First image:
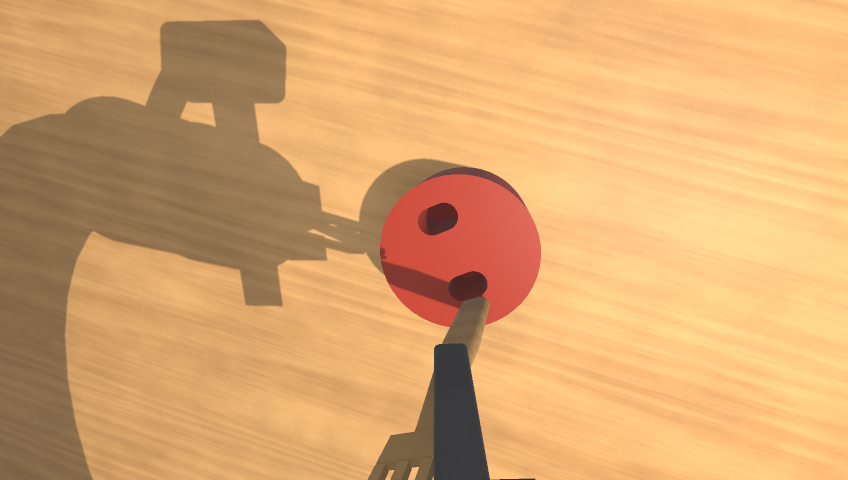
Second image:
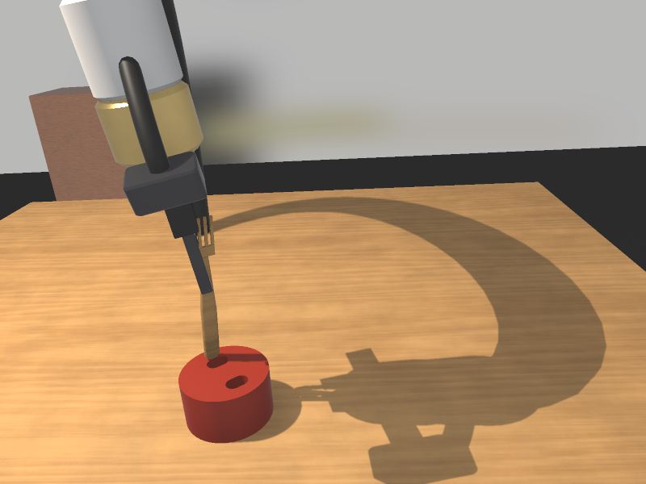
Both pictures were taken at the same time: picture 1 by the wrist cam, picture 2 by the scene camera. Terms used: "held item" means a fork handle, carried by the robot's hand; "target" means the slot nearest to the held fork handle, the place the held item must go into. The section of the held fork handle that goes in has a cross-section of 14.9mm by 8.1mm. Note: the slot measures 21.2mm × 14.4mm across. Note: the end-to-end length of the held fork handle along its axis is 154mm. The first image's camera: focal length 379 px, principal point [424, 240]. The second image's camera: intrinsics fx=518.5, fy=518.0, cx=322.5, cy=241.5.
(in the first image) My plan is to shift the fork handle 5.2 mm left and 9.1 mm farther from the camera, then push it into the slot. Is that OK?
Not yet. That move goes the wrong way. Tilt the fork handle's back end 5° right and 9° farther from the camera, pivoting on its leading end. Turn it 6° counterclockwise, as seen from its back end. Shift the fork handle 5.2 mm left and 9.1 mm closer to the camera. Then guide it straight in.
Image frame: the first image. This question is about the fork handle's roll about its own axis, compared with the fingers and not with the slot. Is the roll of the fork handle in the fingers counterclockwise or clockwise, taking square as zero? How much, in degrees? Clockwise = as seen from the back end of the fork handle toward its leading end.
Counterclockwise, 15°
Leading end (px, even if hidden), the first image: [475, 303]
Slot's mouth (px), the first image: [467, 286]
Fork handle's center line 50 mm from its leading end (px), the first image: [463, 336]
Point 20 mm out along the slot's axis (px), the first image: [465, 302]
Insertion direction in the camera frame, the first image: [0.16, -0.26, 0.95]
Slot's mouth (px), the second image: [217, 362]
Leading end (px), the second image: [212, 356]
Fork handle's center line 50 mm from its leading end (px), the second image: [209, 316]
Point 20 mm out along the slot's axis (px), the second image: [214, 344]
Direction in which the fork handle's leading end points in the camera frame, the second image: [-0.05, 0.85, 0.52]
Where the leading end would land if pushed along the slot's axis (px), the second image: [212, 357]
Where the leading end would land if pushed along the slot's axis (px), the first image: [475, 303]
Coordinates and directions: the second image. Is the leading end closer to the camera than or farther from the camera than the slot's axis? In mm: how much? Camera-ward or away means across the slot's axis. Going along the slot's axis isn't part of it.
Farther, 9.7 mm
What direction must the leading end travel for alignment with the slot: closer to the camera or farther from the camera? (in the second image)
Closer
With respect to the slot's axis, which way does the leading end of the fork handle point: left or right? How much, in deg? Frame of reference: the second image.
Left, 3°
